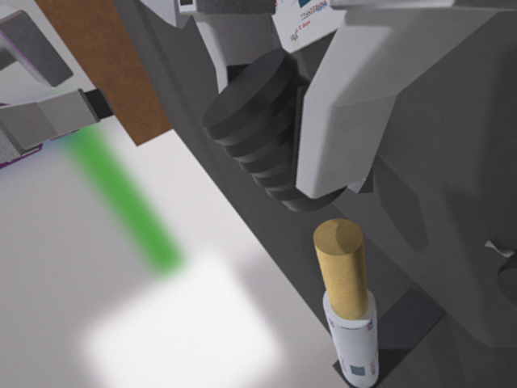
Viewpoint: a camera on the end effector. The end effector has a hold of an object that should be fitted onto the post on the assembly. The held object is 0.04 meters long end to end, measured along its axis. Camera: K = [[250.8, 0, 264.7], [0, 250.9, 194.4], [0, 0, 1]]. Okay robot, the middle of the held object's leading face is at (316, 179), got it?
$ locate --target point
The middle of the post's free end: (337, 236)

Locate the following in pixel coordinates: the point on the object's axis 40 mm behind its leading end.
(241, 87)
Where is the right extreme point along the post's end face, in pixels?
(362, 232)
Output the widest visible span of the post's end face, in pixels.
50 px
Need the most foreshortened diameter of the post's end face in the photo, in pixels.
37 px
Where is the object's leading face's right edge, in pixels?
(353, 161)
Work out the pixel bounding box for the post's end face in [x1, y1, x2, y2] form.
[313, 218, 363, 255]
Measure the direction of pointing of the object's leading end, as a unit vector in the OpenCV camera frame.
[0.61, 0.57, 0.55]
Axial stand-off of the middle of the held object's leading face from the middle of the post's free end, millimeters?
31.2 mm
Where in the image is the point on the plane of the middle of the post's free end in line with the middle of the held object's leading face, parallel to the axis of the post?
(327, 237)
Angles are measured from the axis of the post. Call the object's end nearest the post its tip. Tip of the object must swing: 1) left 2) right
1
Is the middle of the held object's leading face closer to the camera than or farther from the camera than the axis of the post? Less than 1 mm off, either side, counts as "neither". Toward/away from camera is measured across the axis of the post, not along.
neither
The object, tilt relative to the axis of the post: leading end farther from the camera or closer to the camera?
Farther
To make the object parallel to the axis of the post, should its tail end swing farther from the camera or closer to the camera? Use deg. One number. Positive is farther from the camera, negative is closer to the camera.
6
